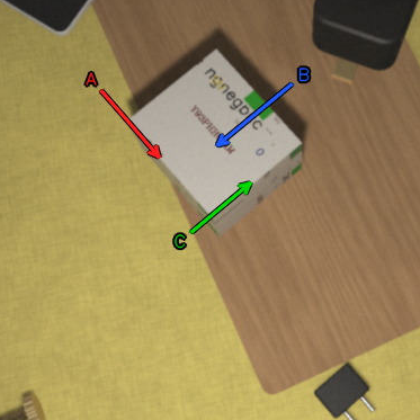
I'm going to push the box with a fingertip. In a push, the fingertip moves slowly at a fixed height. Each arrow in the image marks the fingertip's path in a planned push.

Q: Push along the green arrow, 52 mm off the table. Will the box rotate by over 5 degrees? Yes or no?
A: Yes

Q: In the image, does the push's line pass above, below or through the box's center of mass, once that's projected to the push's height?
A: Below it

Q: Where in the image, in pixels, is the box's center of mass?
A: [217, 145]

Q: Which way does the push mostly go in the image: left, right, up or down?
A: right

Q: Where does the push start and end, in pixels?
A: From [191, 231] to [249, 183]
